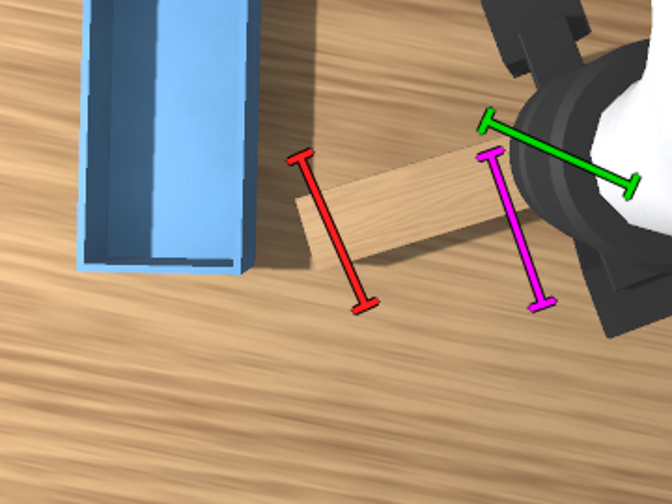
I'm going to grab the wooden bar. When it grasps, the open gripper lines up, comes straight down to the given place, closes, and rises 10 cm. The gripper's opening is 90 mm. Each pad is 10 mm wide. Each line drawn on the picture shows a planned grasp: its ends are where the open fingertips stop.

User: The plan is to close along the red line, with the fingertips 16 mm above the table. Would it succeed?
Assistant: Yes
